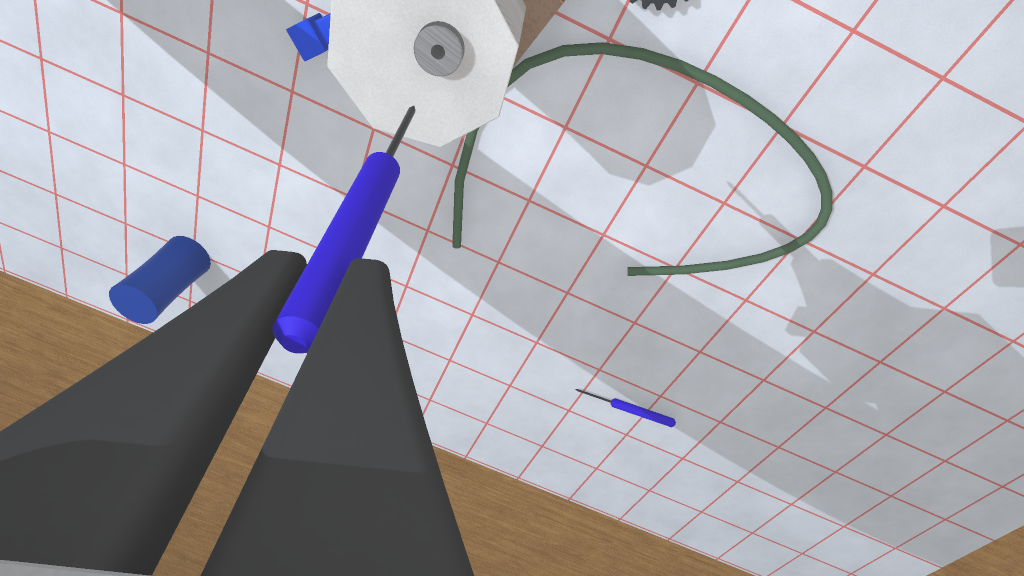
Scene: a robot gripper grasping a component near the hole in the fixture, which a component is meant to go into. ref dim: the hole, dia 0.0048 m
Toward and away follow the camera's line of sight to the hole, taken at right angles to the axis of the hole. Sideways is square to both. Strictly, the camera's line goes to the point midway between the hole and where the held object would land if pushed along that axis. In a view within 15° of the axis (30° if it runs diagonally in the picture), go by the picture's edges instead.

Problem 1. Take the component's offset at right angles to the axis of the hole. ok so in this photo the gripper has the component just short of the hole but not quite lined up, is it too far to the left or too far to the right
too far to the right
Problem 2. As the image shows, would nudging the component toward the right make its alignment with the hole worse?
Yes
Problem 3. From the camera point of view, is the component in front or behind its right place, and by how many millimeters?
In front, 0.7 mm
